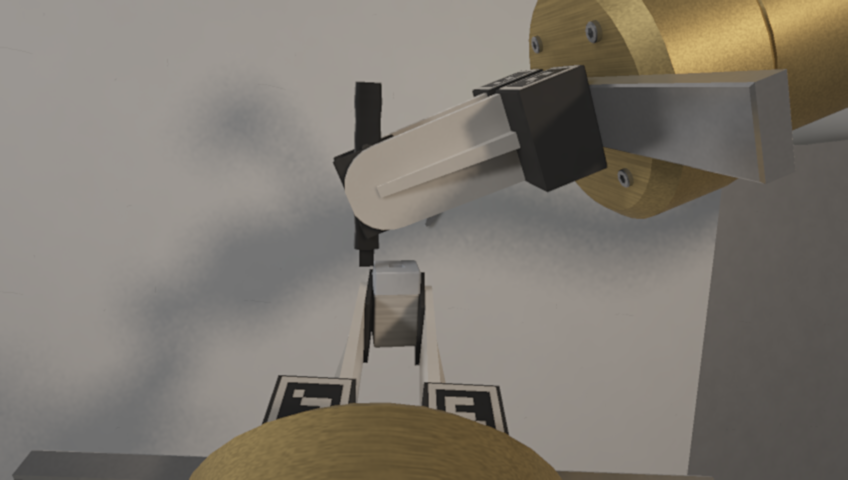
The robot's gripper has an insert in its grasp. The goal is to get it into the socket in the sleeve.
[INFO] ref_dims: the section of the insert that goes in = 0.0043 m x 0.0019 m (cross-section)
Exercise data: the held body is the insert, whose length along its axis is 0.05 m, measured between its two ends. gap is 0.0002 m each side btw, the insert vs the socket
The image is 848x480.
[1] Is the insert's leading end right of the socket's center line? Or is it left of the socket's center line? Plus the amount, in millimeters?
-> left, 8.7 mm
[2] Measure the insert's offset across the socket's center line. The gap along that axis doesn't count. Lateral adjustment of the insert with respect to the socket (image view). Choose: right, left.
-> Right
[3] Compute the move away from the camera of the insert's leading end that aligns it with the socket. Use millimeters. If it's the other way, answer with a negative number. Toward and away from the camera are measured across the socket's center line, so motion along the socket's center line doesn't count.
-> +1.6
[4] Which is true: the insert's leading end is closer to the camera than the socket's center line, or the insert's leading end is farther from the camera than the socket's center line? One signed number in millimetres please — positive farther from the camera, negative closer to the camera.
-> -1.6
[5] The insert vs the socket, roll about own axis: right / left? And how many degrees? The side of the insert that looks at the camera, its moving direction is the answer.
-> Hard to tell from this view: probably between 24° left and 8° right. A closer look or another angle would help.
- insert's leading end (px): [366, 265]
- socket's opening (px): [396, 265]
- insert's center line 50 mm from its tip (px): [368, 82]
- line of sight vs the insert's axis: 69°
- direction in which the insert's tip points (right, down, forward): [-0.05, 0.95, 0.30]
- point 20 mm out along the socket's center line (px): [398, 198]
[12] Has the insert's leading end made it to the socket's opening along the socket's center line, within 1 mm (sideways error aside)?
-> yes
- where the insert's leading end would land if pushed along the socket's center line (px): [366, 267]
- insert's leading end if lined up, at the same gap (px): [396, 264]
